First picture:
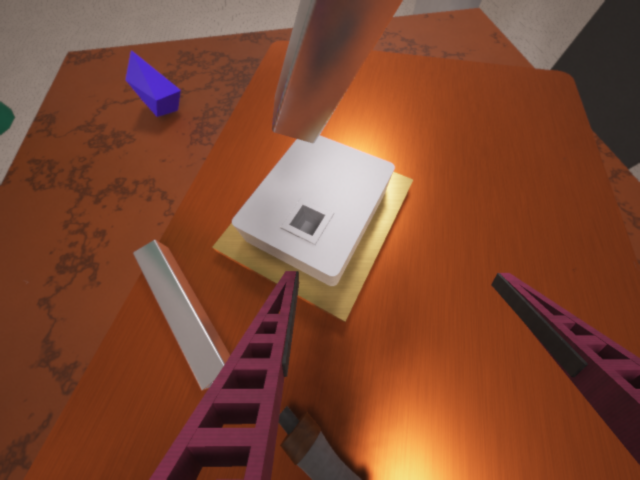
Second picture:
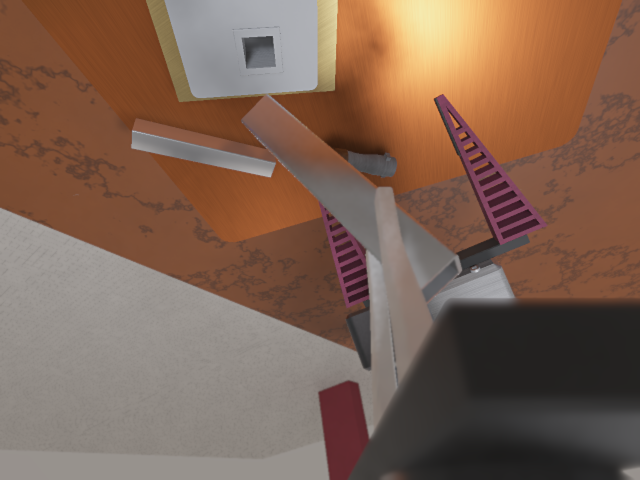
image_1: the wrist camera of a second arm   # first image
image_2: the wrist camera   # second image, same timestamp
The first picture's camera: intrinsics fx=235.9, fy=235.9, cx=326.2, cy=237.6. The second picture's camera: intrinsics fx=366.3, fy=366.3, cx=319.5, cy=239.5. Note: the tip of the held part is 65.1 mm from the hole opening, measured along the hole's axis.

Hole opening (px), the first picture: [307, 219]
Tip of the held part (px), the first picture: [295, 118]
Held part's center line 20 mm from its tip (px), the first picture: [316, 69]
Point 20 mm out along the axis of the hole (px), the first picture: [304, 200]
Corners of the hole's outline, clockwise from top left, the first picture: [302, 204], [325, 214], [312, 236], [288, 224]
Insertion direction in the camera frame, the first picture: [0.01, 0.42, 0.91]
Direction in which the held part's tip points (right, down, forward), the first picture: [-0.40, 0.20, 0.90]
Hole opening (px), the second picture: [259, 52]
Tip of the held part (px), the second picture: [263, 119]
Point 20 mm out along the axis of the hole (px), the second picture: [260, 71]
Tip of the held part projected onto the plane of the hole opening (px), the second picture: [258, 47]
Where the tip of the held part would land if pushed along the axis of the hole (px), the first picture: [310, 216]

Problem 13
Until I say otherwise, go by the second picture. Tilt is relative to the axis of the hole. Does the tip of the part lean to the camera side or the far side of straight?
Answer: It leans to the far side, by 3°.

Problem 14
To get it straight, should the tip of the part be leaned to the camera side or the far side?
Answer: Lean it 3° to the camera side.

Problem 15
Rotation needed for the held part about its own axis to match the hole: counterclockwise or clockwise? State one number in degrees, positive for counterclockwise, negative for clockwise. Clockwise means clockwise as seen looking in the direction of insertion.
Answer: -29

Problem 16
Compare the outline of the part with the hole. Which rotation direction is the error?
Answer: Counterclockwise

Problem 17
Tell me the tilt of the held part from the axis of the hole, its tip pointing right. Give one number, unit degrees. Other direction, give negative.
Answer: -27

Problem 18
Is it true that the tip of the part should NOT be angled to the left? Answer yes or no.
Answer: yes

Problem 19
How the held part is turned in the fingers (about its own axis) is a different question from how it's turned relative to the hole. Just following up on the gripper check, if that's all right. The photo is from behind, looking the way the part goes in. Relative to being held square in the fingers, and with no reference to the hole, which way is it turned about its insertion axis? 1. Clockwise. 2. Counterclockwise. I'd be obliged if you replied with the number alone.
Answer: 2

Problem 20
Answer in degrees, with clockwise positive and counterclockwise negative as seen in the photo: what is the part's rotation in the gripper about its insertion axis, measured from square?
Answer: -29°

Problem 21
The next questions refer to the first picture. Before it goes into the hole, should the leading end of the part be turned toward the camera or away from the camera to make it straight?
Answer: toward

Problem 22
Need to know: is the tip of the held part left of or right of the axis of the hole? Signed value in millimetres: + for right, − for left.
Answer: 2

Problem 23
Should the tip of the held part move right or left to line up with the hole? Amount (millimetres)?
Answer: Left, 2 mm
